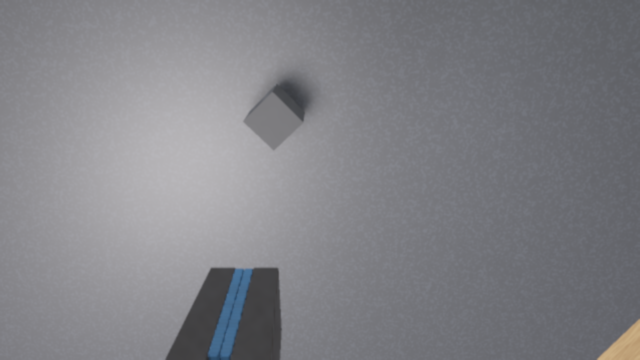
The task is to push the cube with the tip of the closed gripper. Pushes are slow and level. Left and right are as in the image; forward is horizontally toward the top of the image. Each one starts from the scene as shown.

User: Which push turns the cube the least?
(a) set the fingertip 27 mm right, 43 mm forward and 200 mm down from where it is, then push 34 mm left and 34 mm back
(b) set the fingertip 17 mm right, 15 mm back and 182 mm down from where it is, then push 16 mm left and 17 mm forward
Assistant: (a)
